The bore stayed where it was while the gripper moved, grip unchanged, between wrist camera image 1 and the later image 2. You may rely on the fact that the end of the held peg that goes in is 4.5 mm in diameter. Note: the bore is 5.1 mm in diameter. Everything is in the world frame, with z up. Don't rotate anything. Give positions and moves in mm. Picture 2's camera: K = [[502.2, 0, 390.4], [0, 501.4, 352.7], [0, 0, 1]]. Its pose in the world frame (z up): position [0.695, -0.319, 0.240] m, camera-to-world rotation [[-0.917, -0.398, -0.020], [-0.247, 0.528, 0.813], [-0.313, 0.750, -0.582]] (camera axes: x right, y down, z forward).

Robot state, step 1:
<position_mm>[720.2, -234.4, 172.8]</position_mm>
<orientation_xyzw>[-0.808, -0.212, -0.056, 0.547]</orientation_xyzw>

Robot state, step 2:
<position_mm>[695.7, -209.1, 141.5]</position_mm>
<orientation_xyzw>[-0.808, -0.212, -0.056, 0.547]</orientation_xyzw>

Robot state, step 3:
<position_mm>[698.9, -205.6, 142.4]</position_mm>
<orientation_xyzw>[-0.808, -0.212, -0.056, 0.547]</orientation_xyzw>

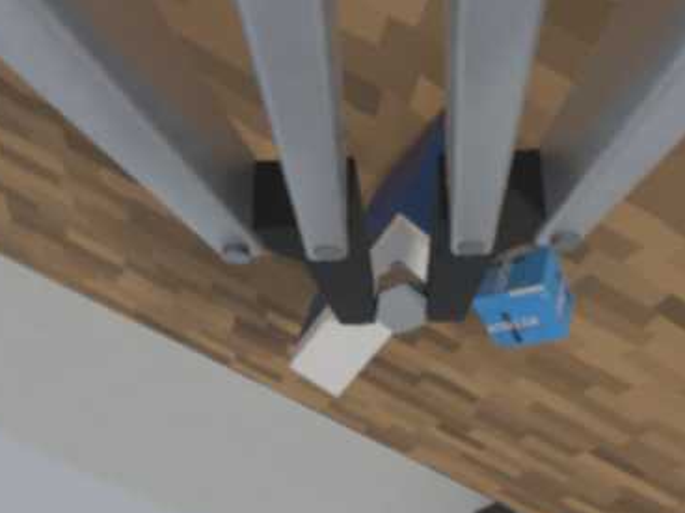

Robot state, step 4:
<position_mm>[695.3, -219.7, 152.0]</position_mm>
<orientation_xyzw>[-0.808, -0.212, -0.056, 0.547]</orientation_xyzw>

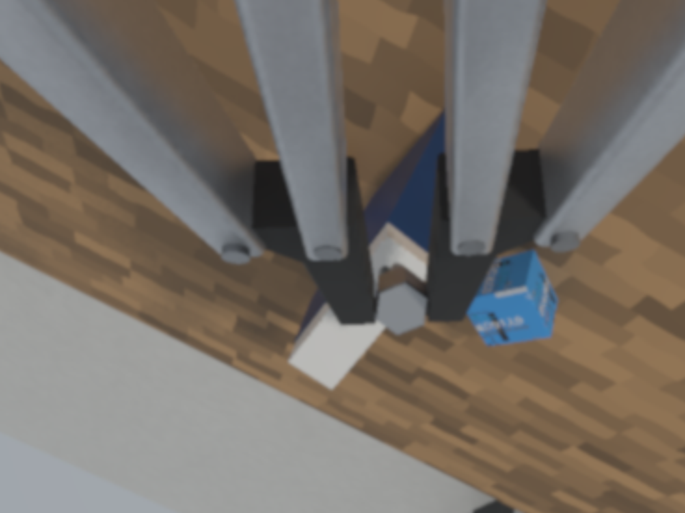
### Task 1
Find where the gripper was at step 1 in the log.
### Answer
[720.2, -234.4, 172.8]

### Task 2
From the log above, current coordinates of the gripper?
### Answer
[695.3, -219.7, 152.0]
